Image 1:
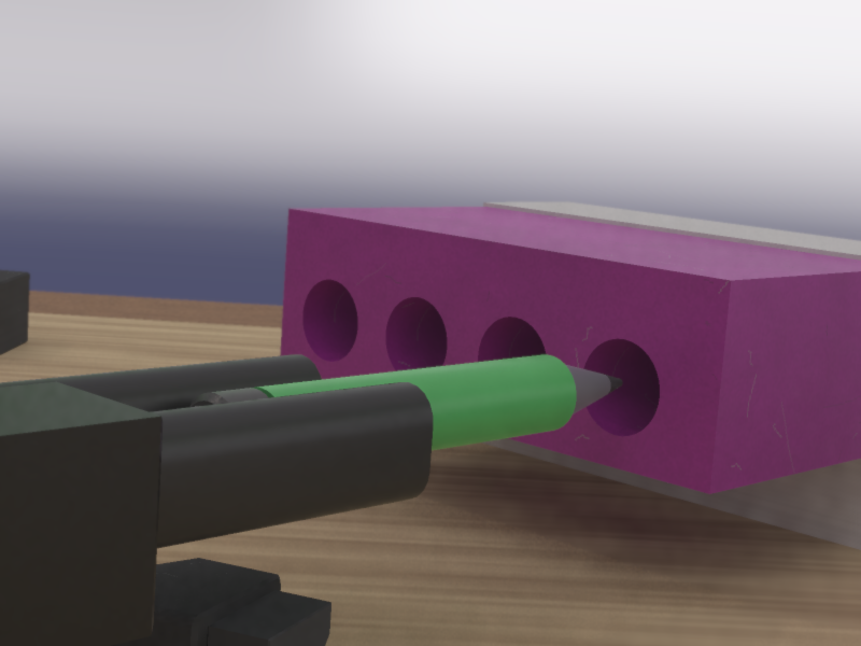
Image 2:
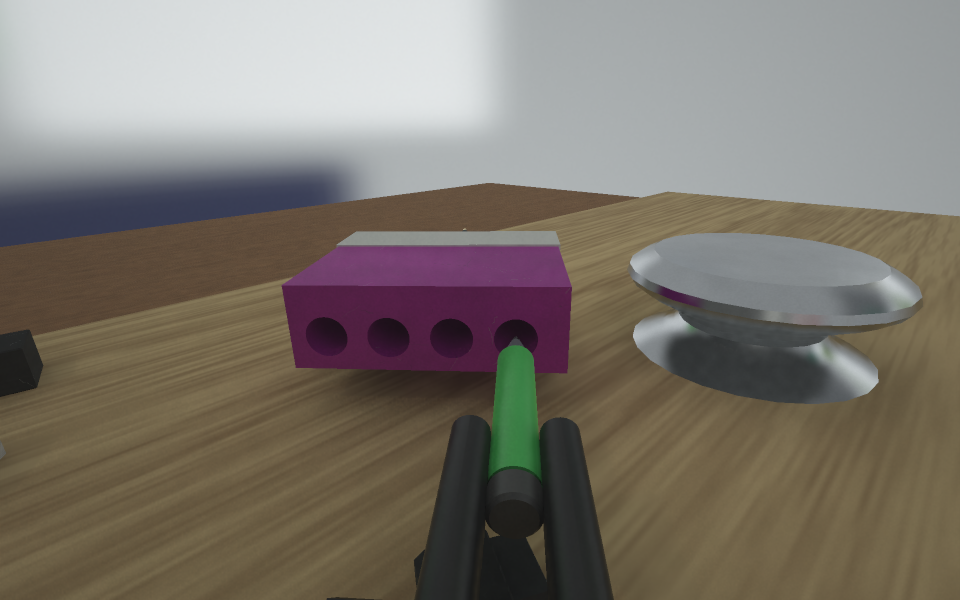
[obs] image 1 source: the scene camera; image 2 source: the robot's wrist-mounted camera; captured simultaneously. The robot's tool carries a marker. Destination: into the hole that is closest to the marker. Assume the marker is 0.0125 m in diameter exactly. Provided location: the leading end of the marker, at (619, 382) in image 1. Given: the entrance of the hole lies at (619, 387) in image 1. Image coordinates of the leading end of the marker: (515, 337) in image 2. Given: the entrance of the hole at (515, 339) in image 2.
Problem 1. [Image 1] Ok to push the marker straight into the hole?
Yes. It's lined up and straight, so guide it straight in.

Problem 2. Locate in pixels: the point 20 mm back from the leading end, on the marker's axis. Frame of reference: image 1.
(544, 392)

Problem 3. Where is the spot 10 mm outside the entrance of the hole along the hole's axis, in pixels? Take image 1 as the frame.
(583, 392)

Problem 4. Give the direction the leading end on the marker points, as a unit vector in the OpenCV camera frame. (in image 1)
[0.70, -0.06, 0.71]

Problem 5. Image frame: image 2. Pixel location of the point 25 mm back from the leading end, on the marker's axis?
(515, 369)

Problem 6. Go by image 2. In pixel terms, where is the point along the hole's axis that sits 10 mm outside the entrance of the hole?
(515, 351)

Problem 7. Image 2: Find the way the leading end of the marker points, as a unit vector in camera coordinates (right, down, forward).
[0.07, -0.35, 0.93]

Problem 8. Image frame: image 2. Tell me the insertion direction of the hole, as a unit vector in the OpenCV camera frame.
[0.07, -0.35, 0.93]

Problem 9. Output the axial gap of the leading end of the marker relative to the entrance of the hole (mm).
0.2 mm

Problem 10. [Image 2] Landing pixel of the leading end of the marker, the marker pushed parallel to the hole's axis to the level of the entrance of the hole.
(515, 337)

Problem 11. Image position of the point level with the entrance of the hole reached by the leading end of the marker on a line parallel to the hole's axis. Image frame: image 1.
(620, 382)
